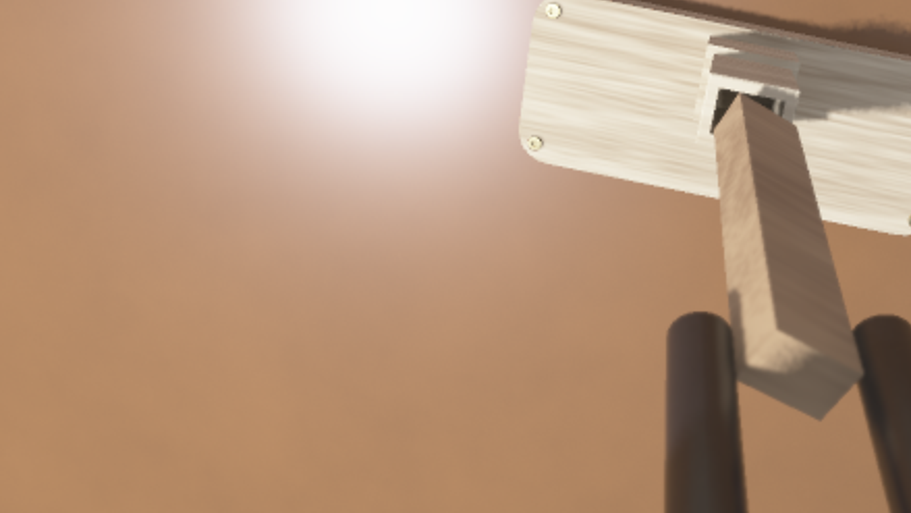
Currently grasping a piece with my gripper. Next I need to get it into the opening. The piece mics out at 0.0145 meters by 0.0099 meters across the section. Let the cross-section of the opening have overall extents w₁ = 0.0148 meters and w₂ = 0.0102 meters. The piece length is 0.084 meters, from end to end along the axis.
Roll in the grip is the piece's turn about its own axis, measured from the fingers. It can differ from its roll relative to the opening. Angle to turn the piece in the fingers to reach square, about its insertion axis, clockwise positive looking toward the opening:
-30°
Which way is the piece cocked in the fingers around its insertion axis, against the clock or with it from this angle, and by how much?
With the clock, 30°
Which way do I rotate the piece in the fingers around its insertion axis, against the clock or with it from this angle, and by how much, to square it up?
Against the clock, 30°
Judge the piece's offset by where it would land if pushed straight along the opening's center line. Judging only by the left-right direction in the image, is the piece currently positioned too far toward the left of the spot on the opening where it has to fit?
No
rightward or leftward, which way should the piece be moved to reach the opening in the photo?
leftward
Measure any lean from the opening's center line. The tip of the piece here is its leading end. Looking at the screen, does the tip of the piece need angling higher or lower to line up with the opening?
Lower
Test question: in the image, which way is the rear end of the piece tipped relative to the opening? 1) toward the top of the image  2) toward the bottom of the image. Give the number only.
2
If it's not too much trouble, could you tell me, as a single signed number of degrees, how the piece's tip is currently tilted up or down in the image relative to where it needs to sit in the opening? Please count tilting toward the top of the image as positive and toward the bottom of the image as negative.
+13°
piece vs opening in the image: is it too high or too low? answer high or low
low
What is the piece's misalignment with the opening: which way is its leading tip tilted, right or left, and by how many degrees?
Left, 4 degrees
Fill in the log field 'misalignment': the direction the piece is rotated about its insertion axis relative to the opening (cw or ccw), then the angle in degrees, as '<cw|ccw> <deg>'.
cw 21
